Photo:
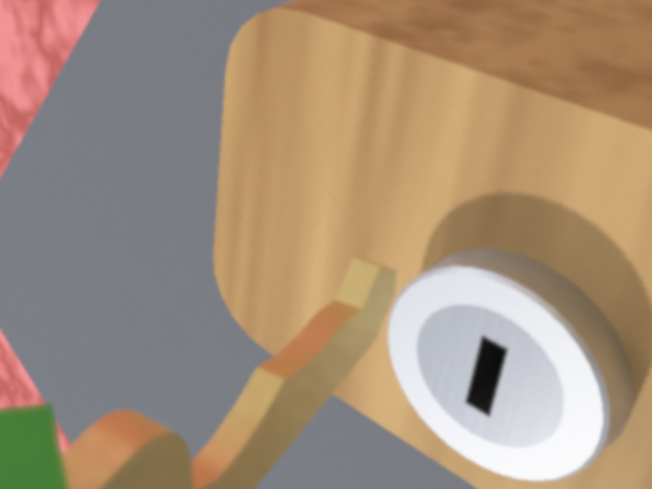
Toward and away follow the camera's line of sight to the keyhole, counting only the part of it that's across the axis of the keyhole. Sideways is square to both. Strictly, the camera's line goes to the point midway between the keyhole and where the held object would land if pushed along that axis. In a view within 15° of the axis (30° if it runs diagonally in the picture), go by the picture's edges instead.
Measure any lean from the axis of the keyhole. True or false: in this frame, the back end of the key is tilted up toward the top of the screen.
False
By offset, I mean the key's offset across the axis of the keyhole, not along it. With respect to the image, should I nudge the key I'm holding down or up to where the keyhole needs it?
down
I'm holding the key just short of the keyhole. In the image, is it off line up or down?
up
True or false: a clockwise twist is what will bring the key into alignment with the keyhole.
True
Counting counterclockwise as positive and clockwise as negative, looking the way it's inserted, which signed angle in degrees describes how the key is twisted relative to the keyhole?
3°
